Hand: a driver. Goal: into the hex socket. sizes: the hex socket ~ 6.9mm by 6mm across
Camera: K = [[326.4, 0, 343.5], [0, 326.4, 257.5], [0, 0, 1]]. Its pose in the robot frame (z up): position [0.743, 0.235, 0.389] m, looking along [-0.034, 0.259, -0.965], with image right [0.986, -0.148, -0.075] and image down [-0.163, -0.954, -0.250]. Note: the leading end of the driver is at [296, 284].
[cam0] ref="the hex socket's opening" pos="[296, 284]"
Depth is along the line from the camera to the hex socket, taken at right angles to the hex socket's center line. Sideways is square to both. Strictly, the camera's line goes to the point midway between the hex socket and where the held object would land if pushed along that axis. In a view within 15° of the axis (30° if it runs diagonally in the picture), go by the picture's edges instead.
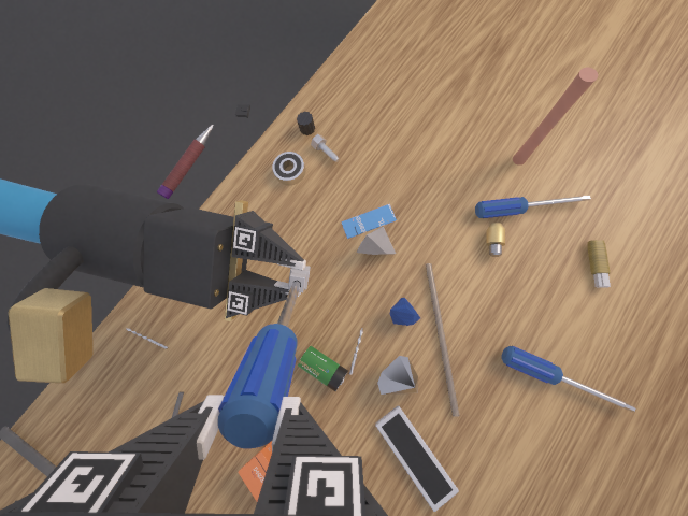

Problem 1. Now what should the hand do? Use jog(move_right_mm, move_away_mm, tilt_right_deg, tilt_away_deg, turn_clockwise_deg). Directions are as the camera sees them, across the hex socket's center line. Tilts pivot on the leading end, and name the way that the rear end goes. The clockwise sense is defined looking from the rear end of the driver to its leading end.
jog(0.1, -0.1, 0, 0, 0)
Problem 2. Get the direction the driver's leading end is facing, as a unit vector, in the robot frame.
[0.00, 0.52, -0.85]
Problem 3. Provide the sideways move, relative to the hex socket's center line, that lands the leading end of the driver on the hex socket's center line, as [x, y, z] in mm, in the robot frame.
[0.1, 0.1, 0.0]
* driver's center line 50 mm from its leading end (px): [285, 316]
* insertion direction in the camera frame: [-0.01, -0.28, 0.96]
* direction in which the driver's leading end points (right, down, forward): [-0.01, -0.28, 0.96]
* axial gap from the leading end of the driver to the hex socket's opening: 0.2 mm
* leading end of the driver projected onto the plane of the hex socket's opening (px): [296, 284]
